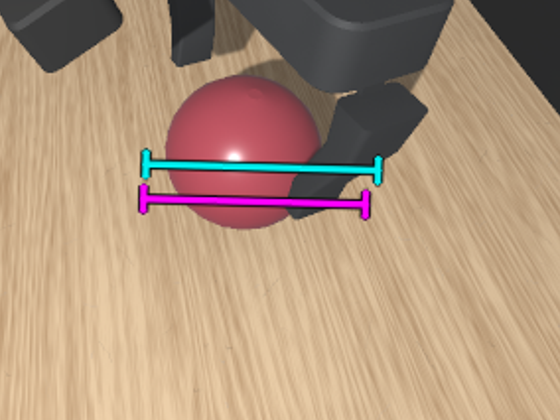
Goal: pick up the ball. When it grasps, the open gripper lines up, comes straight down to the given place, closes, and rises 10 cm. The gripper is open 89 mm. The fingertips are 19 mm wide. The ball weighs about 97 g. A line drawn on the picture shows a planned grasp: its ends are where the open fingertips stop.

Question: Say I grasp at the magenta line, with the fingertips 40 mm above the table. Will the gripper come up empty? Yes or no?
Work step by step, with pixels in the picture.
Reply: Open fingertips: (143, 198) and (365, 204)
Way in: clear.
The fingers overlap it by 17 mm from their tips.
They meet a corner or a slope.
That's too steep for friction to hold.
Answer: Yes
